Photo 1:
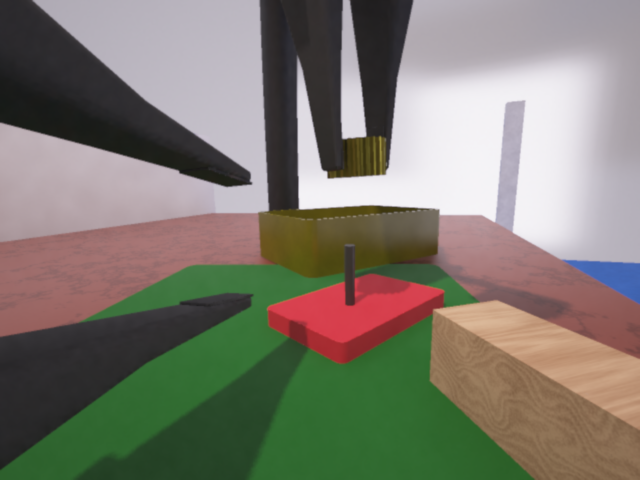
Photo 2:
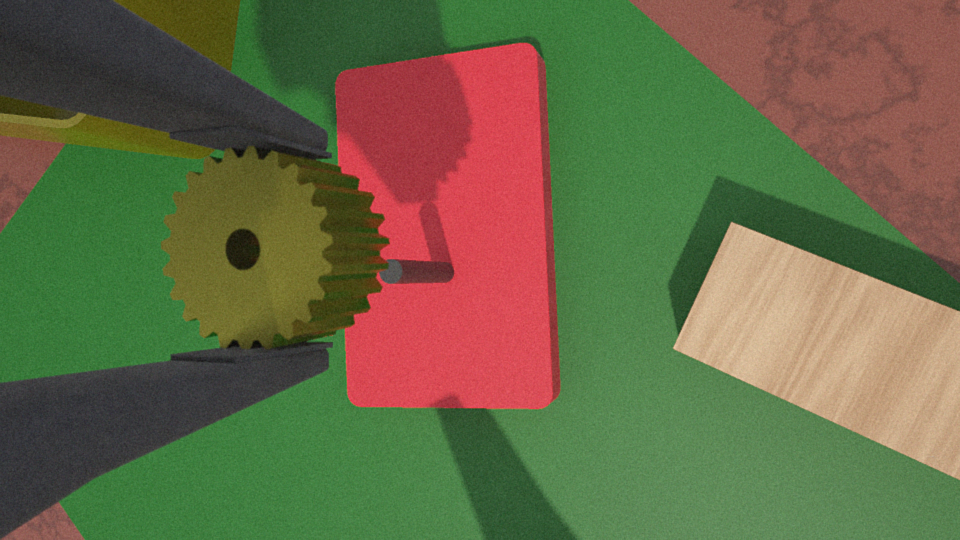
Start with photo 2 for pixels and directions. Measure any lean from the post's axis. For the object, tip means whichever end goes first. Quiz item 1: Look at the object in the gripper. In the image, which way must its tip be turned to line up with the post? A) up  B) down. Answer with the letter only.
B

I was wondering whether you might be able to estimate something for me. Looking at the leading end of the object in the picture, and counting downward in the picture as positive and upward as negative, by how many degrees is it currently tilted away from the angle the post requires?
-2°

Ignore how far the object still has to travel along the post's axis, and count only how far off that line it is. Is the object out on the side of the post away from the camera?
No

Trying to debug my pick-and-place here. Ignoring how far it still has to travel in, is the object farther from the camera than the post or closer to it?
Closer

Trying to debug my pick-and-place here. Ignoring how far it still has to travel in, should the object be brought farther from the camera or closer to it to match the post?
Farther

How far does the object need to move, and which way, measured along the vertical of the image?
4 mm toward the bottom

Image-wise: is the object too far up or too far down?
Too far up
